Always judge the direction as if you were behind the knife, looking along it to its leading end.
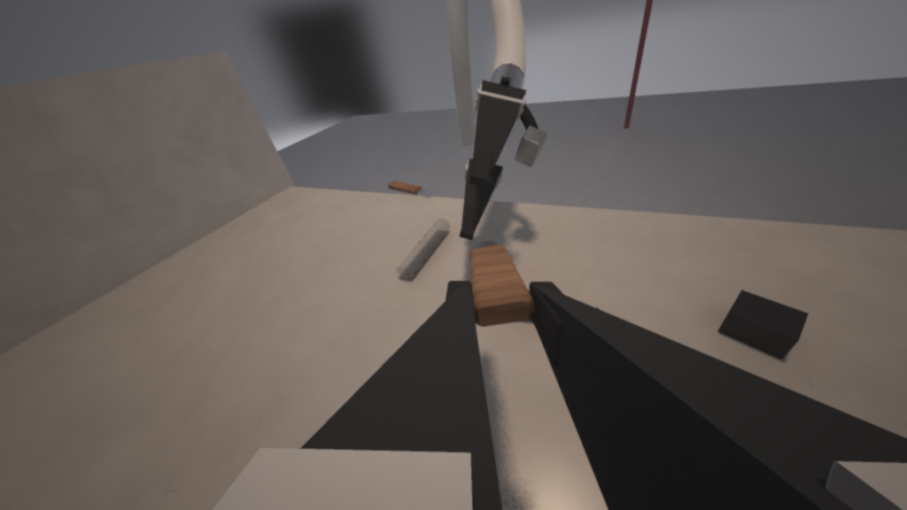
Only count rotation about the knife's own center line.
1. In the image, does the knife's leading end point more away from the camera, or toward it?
Away
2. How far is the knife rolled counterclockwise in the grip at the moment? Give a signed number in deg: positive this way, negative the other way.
11
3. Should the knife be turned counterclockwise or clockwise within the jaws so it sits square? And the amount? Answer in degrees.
Clockwise, 11 degrees
